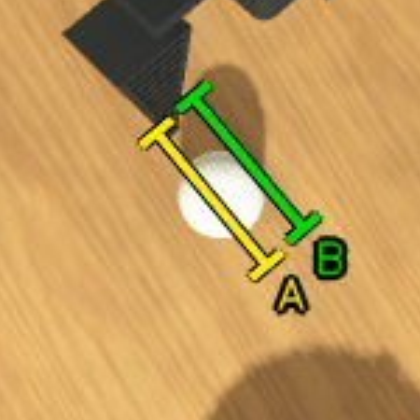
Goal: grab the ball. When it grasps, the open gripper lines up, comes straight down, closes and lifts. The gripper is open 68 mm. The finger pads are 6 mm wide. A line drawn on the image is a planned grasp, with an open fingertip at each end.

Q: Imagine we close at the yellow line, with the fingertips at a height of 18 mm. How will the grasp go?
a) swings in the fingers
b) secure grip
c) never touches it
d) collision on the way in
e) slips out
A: b
